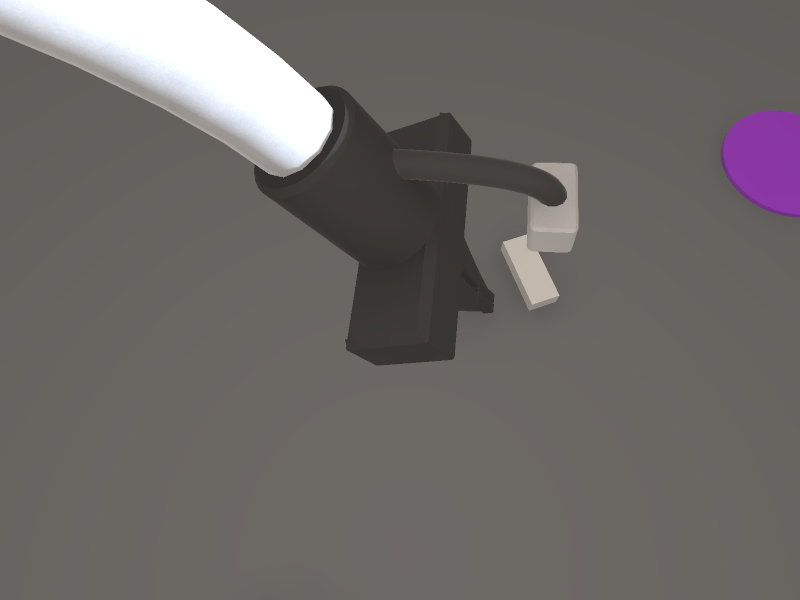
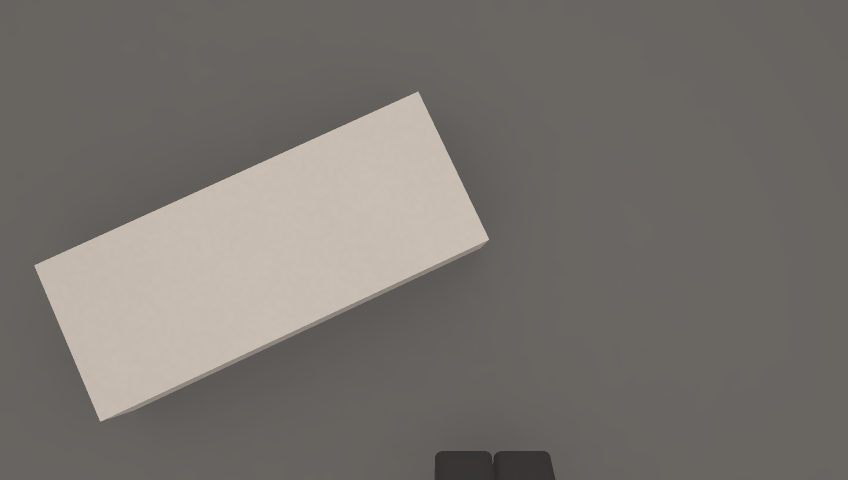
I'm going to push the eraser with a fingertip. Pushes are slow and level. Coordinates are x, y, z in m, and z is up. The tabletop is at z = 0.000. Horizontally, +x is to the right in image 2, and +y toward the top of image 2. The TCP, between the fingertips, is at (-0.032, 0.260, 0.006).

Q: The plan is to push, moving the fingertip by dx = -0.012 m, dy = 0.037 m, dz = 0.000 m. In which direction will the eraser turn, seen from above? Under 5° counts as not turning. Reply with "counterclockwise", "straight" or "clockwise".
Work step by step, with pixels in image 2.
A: The push goes from (491, 473) to (397, 178).
In image 2, it goes mostly up.
The center of mass is at (271, 256).
The push's line passes right of the center of mass.
Pushing up, right of the center of mass, turns it counterclockwise.
Answer: counterclockwise

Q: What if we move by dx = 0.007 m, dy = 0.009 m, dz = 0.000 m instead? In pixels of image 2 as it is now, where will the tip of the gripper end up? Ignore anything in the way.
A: (550, 399)
